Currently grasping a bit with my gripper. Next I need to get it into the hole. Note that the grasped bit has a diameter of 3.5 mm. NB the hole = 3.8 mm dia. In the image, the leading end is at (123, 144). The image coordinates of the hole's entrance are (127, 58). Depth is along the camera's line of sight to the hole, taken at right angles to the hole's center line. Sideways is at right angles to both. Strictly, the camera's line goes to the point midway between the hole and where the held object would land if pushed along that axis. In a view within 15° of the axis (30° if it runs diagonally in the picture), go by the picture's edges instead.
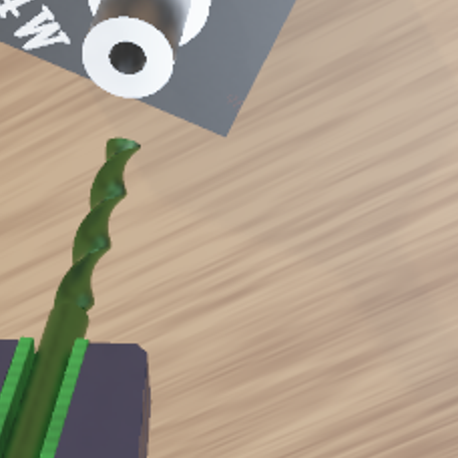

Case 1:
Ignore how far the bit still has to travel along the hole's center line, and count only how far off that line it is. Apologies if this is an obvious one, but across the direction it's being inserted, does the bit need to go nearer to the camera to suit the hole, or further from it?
nearer
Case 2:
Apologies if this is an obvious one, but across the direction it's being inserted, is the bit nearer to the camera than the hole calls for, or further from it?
further
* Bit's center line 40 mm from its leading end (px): (41, 406)
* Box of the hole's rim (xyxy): [108, 41, 146, 74]
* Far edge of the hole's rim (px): (122, 73)
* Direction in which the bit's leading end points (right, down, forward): [0.03, -0.55, 0.83]
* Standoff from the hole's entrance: 6.6 mm
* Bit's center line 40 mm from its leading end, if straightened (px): (41, 406)
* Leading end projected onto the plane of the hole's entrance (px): (134, 111)
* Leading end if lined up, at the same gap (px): (116, 90)
